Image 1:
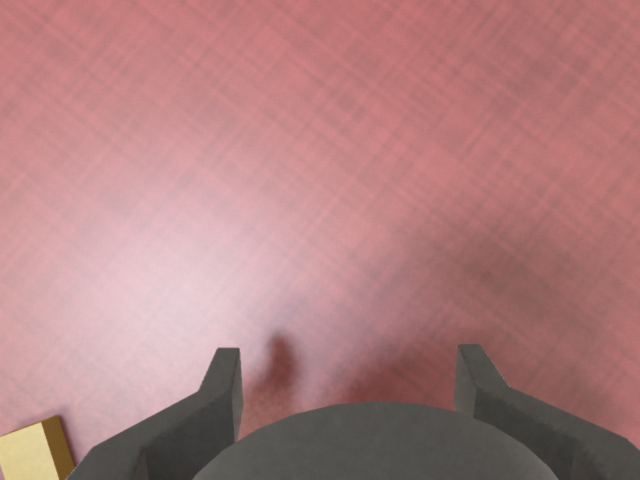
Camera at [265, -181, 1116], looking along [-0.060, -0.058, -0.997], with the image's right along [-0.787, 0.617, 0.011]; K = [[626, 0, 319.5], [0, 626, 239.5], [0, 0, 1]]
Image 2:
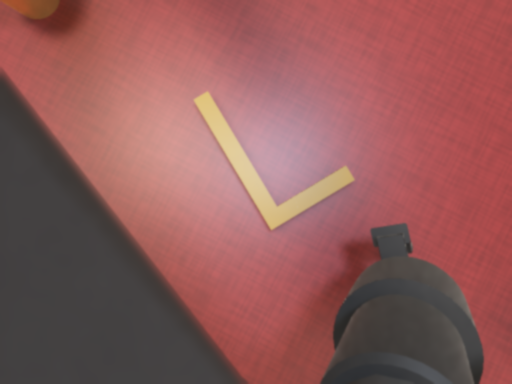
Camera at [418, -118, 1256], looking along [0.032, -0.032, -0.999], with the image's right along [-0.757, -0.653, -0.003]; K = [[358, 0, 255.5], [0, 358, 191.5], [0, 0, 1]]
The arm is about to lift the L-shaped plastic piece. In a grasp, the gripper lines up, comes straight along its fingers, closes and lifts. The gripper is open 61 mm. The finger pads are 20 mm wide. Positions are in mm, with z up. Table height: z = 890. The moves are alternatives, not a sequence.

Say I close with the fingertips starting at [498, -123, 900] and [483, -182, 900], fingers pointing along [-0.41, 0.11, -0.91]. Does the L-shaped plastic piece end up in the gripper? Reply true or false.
true

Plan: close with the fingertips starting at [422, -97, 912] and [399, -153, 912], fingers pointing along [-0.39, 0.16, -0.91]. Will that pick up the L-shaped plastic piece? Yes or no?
No

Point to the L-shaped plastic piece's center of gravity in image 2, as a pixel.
[265, 172]

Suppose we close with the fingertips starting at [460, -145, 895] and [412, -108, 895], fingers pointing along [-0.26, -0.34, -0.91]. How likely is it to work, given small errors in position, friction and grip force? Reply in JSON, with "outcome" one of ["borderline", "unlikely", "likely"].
{"outcome": "unlikely"}

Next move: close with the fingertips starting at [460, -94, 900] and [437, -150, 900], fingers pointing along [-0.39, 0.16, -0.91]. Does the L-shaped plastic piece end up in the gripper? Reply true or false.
true

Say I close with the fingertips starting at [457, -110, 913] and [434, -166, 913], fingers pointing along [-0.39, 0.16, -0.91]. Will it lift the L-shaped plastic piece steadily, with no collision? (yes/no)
no

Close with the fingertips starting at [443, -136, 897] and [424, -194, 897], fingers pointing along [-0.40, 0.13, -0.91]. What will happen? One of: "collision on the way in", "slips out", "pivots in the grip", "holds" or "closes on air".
collision on the way in

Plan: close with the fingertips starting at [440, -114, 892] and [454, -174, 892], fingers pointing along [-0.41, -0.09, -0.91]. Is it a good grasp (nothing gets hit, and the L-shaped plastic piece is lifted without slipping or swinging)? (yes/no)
no
